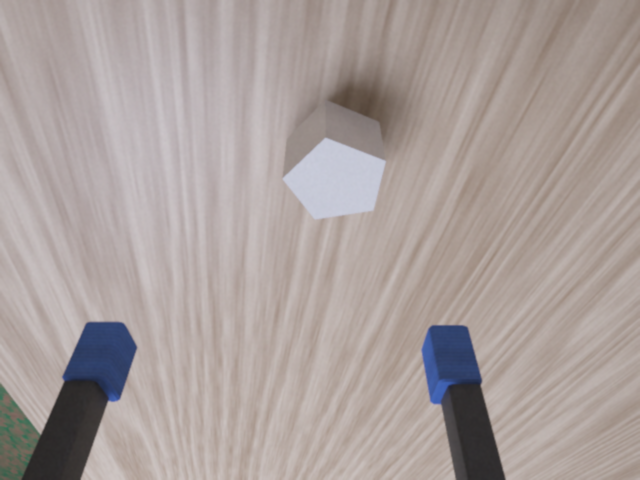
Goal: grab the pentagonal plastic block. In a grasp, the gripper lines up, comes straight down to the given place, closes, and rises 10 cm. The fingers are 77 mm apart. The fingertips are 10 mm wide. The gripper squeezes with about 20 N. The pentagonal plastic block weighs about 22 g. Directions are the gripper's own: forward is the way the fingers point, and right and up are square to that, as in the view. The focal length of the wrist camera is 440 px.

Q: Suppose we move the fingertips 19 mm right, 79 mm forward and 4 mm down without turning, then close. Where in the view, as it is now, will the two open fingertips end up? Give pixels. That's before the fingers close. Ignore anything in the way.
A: (244, 168) and (439, 170)

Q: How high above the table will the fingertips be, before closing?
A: 12 mm

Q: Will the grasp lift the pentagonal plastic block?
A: Yes

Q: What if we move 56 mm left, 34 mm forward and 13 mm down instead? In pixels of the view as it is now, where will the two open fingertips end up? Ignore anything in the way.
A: (7, 266) and (235, 268)

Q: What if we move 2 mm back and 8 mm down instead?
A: (138, 358) and (420, 361)

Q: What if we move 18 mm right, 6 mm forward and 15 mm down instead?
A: (212, 345) and (470, 347)
